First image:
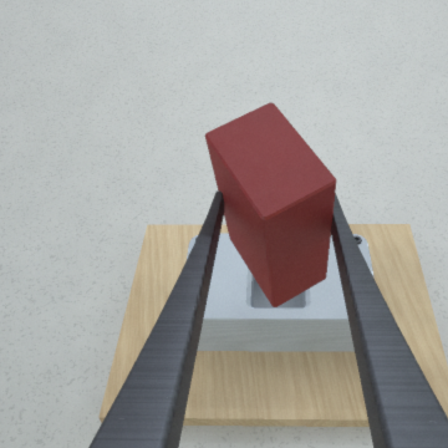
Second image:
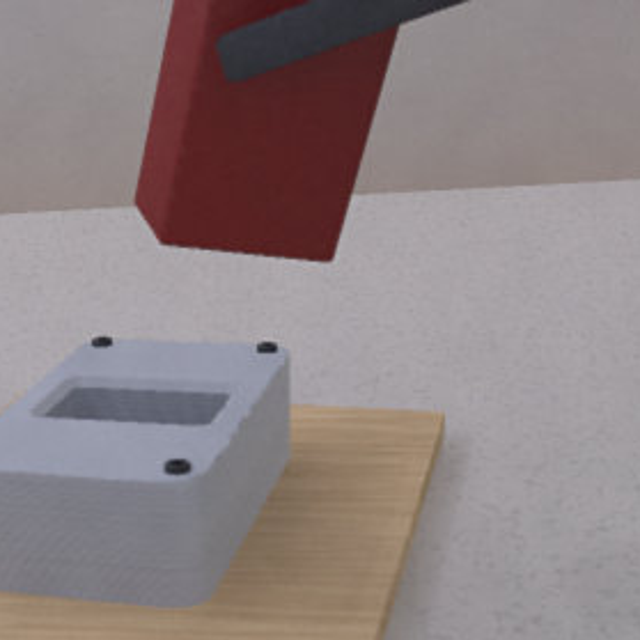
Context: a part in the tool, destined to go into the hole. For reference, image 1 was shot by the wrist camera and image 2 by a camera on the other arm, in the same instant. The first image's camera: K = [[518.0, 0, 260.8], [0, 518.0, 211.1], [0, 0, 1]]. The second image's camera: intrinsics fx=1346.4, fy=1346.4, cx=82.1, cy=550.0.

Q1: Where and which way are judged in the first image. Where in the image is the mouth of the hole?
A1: (278, 273)

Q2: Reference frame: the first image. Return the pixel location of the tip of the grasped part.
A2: (276, 257)

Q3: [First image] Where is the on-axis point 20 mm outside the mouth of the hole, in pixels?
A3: (278, 243)

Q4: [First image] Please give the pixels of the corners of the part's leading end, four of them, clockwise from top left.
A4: (230, 238), (278, 212), (325, 277), (274, 307)

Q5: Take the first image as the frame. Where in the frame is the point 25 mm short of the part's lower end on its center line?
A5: (274, 225)

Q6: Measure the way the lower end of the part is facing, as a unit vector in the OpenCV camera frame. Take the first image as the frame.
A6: [0.06, 0.52, 0.85]

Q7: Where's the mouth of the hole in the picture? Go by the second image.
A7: (135, 399)

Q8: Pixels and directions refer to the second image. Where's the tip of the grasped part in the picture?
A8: (231, 233)

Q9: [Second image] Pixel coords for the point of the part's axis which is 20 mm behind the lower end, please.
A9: (255, 130)

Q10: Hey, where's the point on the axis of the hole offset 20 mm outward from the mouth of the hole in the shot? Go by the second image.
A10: (131, 305)

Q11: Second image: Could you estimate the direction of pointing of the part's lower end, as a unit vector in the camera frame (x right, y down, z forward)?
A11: [-0.17, 0.84, 0.52]

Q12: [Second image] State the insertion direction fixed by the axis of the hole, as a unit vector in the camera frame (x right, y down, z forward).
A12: [0.06, 0.91, 0.41]

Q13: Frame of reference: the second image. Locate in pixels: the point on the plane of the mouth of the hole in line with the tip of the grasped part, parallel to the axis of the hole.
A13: (234, 405)

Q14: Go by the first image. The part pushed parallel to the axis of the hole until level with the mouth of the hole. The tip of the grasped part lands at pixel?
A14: (276, 311)

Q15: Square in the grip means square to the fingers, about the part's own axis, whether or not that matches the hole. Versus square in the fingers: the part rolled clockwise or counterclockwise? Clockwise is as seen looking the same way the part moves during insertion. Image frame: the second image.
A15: counterclockwise

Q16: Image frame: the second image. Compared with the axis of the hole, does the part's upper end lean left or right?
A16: right

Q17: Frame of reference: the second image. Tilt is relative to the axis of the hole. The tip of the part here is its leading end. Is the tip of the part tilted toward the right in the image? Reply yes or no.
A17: no

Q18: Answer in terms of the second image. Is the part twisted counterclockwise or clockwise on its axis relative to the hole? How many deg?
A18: 31° counterclockwise

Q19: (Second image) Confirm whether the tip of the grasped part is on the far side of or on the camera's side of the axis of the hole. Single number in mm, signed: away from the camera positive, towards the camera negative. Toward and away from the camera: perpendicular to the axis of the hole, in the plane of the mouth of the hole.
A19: -6.5

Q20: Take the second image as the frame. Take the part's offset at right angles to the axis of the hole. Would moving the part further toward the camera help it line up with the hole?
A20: No

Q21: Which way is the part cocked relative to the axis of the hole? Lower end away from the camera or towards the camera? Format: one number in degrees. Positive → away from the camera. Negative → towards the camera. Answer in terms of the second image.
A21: 7

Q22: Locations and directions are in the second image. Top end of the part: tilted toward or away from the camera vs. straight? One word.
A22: toward

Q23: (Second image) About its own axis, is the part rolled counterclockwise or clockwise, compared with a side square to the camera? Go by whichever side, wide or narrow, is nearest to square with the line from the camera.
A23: counterclockwise

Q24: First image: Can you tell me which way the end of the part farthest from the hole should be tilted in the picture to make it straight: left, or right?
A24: Right
